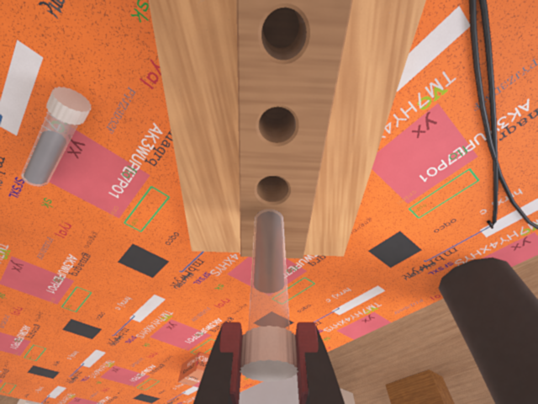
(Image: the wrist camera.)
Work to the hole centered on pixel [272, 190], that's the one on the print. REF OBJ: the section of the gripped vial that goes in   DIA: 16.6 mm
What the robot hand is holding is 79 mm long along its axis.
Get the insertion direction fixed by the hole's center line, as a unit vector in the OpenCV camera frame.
[0.00, -0.61, 0.80]
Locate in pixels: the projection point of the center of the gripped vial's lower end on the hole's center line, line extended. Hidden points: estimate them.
[272, 197]
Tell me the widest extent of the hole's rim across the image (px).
32
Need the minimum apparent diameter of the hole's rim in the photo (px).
26
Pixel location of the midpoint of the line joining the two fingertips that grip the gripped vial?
[268, 331]
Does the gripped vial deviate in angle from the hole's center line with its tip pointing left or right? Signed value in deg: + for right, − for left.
0
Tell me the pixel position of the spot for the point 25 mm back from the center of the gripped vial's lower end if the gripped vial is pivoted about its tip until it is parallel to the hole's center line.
[269, 250]
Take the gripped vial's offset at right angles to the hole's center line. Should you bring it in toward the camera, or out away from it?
In toward the camera
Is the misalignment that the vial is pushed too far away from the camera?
Yes
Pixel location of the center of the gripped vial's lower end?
[268, 218]
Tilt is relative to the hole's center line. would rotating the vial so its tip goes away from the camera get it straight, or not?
yes
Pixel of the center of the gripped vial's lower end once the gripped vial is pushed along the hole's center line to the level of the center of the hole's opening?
[268, 211]
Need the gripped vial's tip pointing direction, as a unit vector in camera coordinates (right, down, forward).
[0.00, -0.64, 0.77]
